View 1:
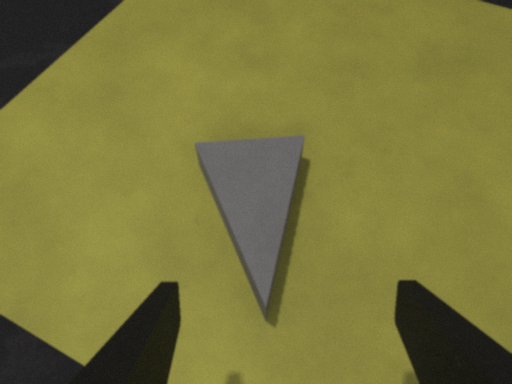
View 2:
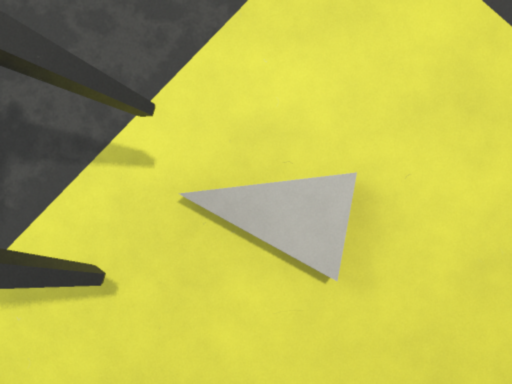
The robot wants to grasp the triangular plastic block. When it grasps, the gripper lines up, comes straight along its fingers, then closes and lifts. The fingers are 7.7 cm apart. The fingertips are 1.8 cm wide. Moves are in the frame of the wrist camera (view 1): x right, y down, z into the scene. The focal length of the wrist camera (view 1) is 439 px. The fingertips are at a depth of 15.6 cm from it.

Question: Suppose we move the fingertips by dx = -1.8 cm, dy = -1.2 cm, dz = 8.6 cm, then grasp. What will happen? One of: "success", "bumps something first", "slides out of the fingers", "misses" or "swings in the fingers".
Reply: success

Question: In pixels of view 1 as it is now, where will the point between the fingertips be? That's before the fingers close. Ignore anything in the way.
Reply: (244, 240)

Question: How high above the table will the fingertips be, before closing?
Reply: 1.0 cm

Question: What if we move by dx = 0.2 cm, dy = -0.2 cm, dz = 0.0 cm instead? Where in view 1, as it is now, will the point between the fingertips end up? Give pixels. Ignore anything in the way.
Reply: (293, 295)

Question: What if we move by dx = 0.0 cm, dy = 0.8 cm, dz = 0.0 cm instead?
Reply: (287, 323)

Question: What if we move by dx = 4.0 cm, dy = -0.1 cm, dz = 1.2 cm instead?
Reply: (390, 289)

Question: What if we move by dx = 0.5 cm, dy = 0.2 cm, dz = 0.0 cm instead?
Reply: (301, 305)

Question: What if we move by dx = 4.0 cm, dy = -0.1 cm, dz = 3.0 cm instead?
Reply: (376, 280)

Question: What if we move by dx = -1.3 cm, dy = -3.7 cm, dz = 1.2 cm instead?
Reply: (252, 195)
